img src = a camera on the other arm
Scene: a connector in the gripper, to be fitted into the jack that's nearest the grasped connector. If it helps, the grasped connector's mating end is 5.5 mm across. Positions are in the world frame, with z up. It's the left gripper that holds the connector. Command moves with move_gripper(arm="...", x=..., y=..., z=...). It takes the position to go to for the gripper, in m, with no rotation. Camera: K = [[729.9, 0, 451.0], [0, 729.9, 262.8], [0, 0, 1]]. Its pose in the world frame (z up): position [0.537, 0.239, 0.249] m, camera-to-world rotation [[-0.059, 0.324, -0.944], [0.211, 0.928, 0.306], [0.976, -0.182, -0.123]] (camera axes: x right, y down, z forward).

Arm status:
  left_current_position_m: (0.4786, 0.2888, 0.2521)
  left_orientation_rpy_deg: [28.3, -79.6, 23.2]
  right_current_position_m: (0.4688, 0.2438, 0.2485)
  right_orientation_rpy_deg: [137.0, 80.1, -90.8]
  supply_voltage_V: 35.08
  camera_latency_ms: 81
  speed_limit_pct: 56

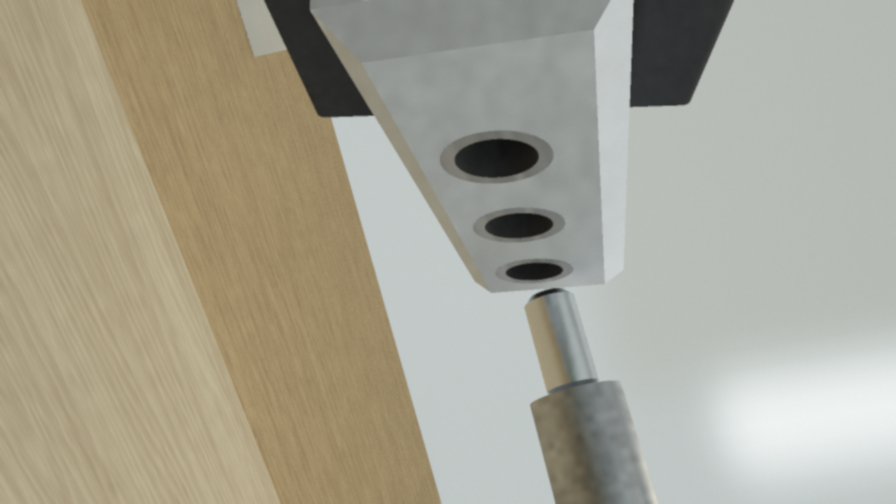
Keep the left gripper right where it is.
move_gripper(arm="left", x=0.4786, y=0.2888, z=0.2521)
